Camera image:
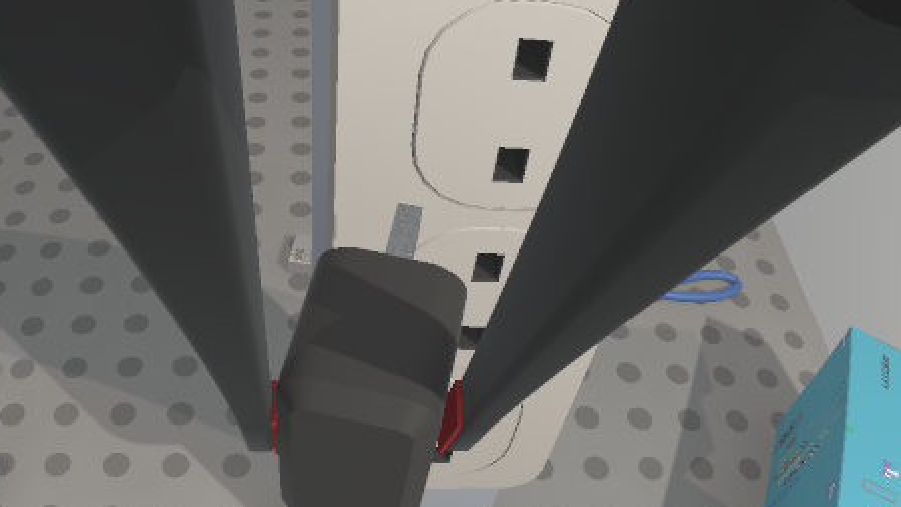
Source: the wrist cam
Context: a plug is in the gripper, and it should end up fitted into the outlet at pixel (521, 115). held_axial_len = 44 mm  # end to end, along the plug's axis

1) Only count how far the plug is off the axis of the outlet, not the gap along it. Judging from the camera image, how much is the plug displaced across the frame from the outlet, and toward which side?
24.3 mm toward the left
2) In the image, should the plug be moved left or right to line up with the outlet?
Right
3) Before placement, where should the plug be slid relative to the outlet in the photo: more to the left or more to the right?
It should be slid more to the right.
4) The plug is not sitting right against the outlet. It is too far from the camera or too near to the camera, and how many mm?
Too far from the camera, by 17.6 mm.
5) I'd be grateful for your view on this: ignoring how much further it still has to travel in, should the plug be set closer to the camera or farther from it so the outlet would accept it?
closer
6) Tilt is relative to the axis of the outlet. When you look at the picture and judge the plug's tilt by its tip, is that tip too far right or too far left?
The tip is too far right.
